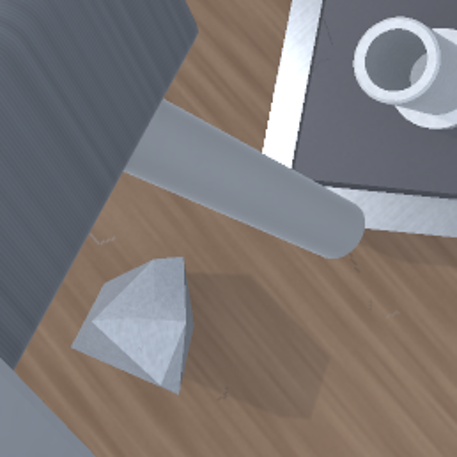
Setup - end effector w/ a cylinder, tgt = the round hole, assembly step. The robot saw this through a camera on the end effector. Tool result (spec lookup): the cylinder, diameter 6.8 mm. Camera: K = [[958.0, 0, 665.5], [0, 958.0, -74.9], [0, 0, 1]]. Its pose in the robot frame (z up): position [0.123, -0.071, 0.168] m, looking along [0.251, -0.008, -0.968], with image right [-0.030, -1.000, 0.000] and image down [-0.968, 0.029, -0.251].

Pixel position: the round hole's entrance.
(396,59)
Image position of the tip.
(342,231)
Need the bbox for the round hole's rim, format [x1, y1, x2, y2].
[364, 28, 427, 91]
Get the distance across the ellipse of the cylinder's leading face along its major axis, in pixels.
46
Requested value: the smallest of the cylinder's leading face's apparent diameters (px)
36
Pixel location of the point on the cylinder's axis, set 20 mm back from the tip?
(246,184)
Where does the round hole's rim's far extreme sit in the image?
(365,56)
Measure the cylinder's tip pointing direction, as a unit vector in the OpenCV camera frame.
[0.21, 0.51, 0.84]
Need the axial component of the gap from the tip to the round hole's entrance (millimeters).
2.6
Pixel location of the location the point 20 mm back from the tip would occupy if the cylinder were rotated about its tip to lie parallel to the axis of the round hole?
(276,242)
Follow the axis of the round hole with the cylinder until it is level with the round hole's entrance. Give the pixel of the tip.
(349,229)
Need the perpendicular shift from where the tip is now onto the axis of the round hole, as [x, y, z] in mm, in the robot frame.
[20.7, -4.9, 0.0]
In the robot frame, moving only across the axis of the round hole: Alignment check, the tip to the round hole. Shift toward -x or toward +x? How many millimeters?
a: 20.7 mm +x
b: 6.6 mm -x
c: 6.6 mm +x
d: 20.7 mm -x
a
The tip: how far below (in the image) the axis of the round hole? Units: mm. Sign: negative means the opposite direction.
21.1
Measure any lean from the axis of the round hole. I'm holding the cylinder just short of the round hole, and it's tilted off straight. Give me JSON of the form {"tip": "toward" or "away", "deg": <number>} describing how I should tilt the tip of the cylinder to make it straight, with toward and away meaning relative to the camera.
{"tip": "away", "deg": 14}
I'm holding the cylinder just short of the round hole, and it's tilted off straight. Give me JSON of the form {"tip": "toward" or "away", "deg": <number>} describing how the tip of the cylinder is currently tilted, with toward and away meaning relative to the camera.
{"tip": "toward", "deg": 14}
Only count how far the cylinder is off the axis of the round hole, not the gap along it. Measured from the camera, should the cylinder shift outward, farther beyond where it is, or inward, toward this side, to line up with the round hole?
Inward
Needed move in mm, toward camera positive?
2.2 mm
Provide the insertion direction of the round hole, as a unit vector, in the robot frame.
[0.00, 0.00, -1.00]
